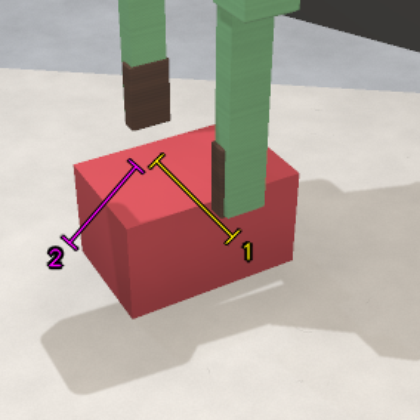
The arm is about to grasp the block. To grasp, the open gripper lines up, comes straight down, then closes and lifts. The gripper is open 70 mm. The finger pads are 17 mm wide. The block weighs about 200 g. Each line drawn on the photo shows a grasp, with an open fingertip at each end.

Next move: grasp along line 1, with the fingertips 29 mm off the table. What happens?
It's held firmly, and lifts cleanly.
